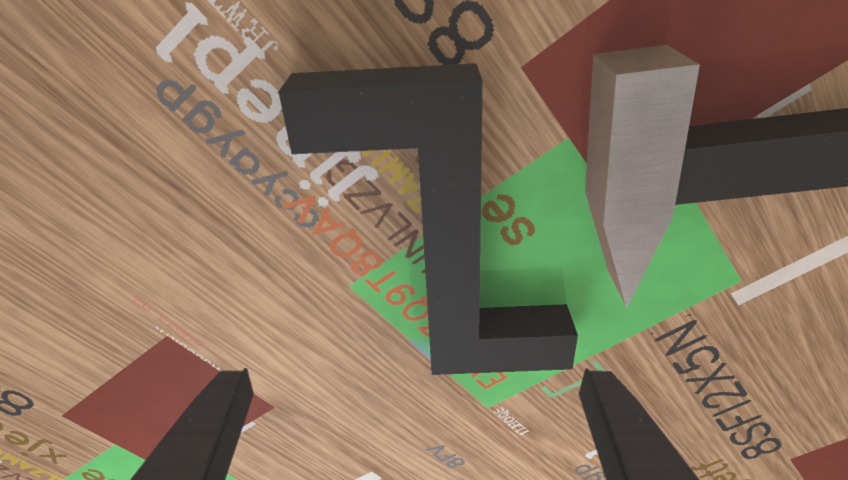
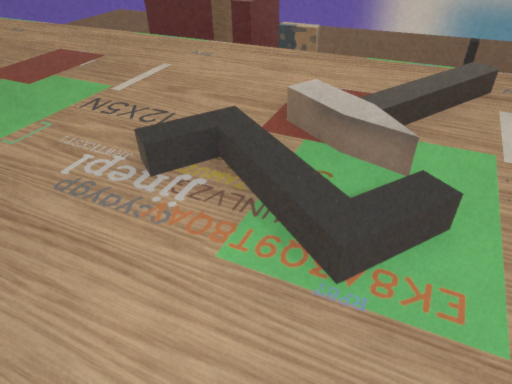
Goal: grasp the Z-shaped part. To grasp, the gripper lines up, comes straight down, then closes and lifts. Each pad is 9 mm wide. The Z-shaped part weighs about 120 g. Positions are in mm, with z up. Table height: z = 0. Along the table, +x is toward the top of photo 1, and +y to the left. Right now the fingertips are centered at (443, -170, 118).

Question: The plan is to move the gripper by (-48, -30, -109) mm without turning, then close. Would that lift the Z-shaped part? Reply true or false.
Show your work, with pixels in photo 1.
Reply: Open fingertips: (396, 268) and (566, 269)
Their height above the table: 9 mm
Way in: clear.
The fingers overlap it by 13 mm from their tips.
Width at the pads: 24 mm
Once gripped, the pads press on it about 5° from head-on.
Weight: about 120 g
Center of mass: (450, 241), 17 mm horizontally from the middle of where it's gripped
The pads can hold that.
Answer: true
